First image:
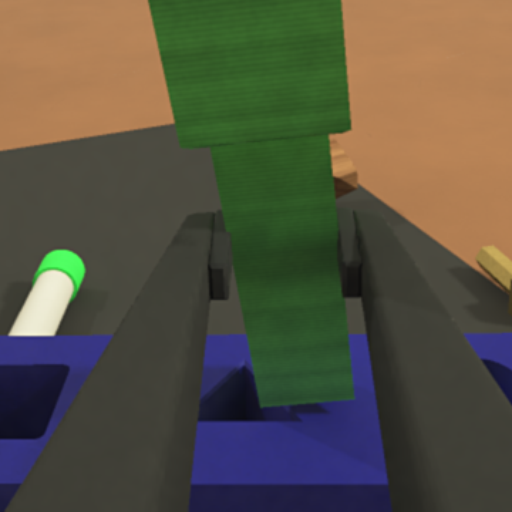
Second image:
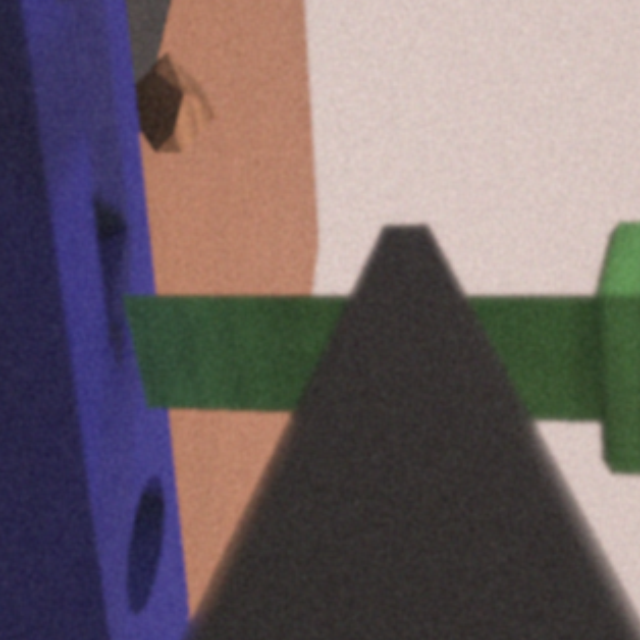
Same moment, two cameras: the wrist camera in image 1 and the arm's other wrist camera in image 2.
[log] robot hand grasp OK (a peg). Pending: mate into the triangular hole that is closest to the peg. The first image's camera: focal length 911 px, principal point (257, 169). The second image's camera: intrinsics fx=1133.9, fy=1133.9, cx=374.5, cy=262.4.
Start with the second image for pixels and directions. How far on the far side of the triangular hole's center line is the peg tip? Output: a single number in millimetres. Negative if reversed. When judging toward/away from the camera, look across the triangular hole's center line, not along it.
4
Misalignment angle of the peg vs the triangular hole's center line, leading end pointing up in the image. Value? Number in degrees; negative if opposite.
0.9
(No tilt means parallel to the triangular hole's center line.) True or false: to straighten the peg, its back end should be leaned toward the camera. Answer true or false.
false
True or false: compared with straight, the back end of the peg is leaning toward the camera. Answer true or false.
true
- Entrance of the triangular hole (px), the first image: (241, 399)
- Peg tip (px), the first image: (306, 381)
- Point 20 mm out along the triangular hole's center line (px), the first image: (236, 285)
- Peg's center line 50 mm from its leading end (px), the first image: (266, 107)
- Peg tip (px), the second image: (151, 336)
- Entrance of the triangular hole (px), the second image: (112, 253)
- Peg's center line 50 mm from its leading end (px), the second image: (595, 342)
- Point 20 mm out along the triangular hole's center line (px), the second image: (292, 250)
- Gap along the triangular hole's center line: 3 mm
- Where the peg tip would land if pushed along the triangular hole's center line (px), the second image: (121, 337)
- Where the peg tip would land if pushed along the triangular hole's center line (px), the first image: (306, 400)
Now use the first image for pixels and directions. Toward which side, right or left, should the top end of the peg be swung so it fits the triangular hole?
right
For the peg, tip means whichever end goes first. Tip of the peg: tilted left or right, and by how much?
Right by 5.7°
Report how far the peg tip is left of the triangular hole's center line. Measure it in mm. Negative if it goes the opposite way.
-10
